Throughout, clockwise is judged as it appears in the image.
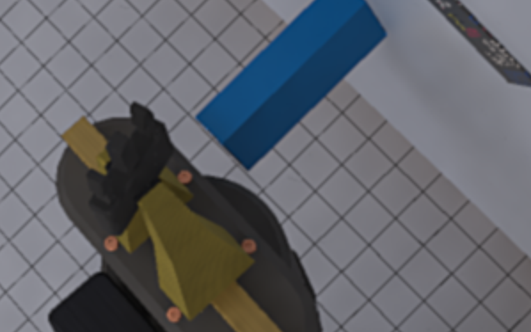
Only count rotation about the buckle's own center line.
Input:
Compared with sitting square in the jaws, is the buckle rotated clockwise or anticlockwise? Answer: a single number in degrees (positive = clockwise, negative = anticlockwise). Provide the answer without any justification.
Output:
-19
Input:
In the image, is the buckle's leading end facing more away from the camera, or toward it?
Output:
Toward
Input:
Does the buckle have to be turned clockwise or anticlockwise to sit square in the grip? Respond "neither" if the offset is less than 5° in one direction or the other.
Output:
Clockwise
